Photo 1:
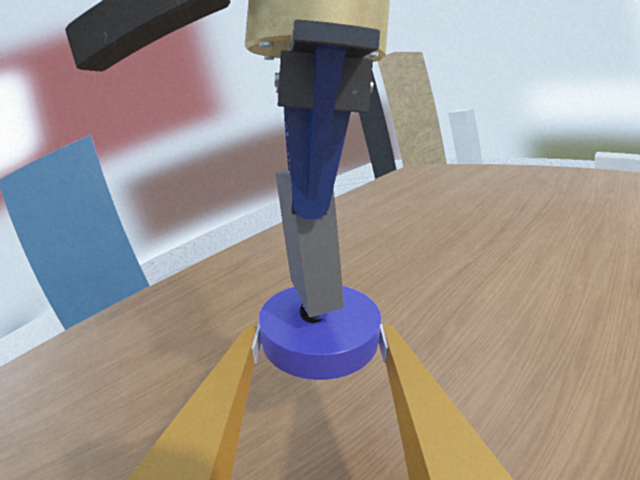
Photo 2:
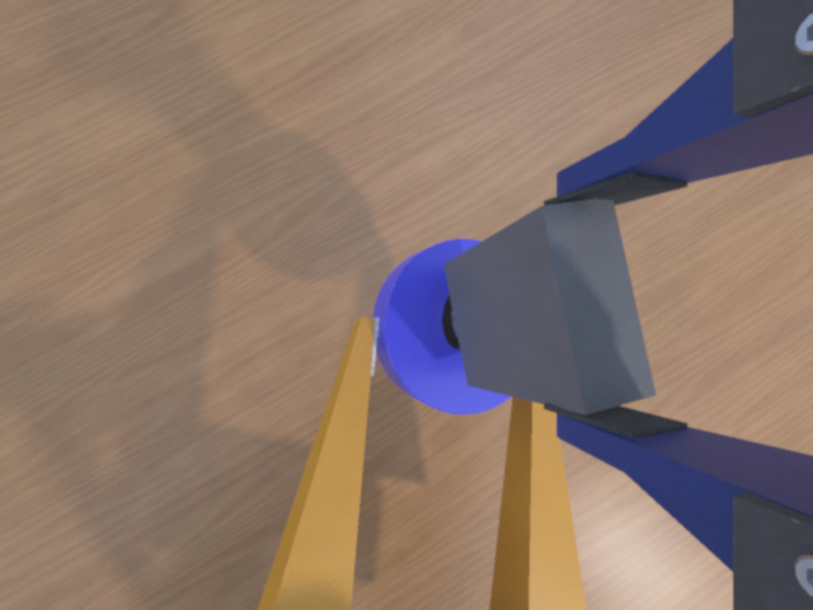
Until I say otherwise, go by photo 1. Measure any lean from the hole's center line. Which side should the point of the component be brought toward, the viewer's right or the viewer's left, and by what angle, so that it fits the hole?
The viewer's left, 6°
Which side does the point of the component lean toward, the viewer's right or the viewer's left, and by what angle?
The viewer's right, 6°
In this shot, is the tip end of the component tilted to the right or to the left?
It's tilted to the right.
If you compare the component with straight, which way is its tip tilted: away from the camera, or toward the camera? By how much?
Toward the camera, 3 degrees
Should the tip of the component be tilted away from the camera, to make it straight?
Yes
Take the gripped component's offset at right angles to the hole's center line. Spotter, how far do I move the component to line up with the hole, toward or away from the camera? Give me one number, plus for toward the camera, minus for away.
-1.2 mm
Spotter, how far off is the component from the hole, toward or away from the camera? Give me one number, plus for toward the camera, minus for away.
+1.2 mm
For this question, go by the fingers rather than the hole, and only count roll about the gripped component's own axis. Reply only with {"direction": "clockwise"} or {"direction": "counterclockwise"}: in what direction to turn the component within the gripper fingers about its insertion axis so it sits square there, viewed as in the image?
{"direction": "clockwise"}
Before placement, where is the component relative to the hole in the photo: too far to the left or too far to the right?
It's too far to the right.
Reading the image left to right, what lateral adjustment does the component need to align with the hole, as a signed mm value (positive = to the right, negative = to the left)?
-1.9 mm
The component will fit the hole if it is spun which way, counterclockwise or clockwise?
clockwise
